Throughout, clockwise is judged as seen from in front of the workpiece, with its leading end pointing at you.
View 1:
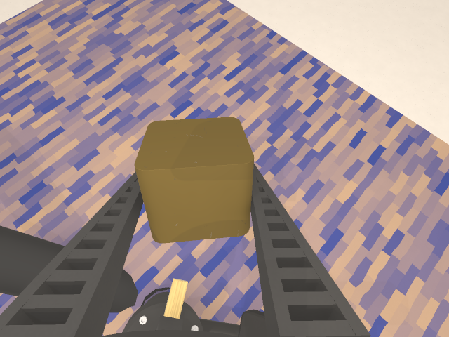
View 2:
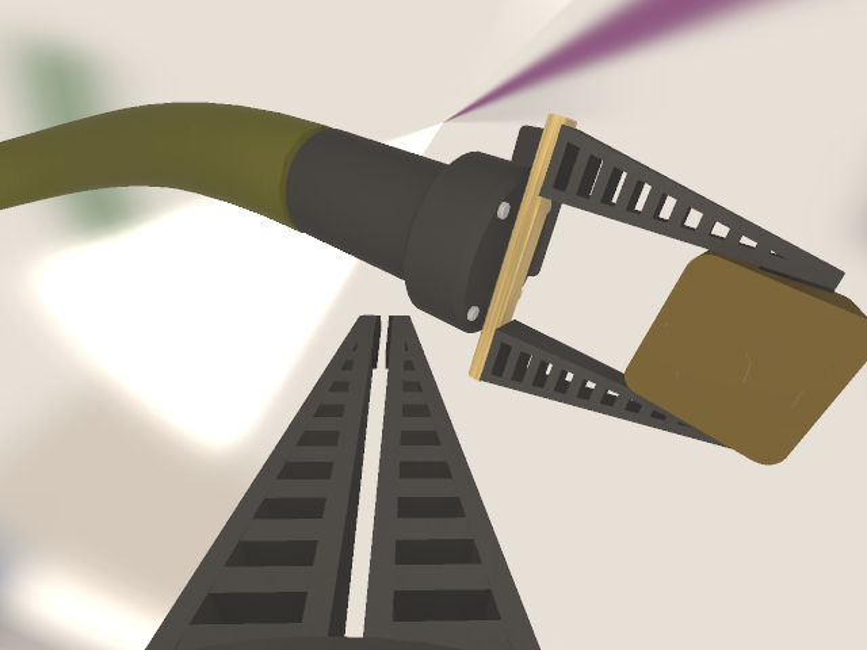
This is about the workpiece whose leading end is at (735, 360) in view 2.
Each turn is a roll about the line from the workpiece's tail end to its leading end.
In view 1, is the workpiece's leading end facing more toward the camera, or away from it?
Away
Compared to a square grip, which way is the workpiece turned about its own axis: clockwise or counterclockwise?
Clockwise
